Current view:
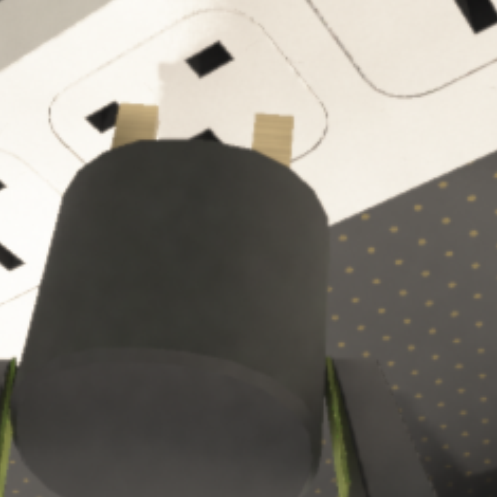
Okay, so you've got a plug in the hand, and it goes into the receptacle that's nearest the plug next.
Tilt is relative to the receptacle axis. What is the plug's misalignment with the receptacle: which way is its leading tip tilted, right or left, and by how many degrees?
Right, 6 degrees

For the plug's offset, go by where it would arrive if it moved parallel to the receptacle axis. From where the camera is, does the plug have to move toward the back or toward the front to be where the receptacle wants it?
back

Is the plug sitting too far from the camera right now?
No

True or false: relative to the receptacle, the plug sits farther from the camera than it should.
False

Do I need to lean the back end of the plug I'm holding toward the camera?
No.

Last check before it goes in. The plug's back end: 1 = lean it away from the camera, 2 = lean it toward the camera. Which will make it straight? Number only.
1

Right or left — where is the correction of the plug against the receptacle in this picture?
Left

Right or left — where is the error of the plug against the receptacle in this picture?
Right

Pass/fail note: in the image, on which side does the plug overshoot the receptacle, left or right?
Right

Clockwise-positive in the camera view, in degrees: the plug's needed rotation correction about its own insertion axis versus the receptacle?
-36°

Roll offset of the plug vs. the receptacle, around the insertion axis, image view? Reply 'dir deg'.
cw 36
